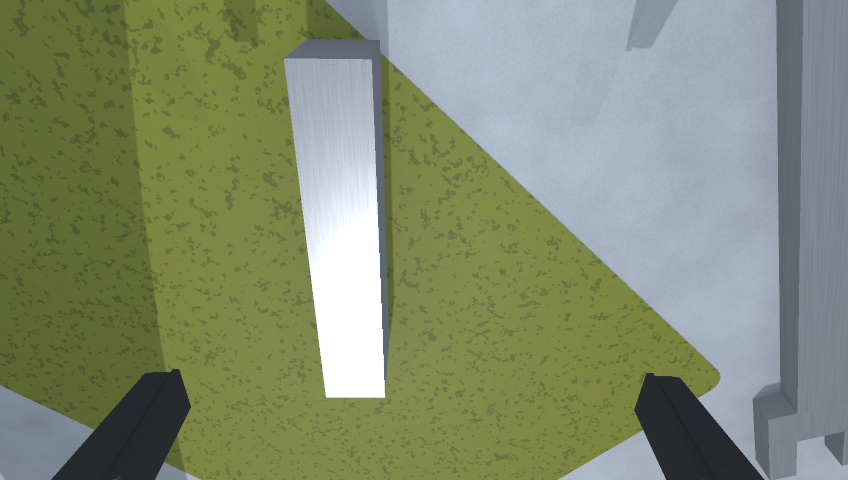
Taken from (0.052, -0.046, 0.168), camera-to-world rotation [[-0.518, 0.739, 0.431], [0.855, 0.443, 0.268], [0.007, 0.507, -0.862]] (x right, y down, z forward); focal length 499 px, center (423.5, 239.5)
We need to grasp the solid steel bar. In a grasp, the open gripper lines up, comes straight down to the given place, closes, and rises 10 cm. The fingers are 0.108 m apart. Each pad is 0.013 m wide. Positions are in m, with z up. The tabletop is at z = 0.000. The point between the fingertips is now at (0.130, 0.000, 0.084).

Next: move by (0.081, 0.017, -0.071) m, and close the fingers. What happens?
The fingers miss it, and close on air.

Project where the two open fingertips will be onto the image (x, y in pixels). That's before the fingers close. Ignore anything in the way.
(231, 392) and (477, 393)

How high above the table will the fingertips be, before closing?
0.013 m
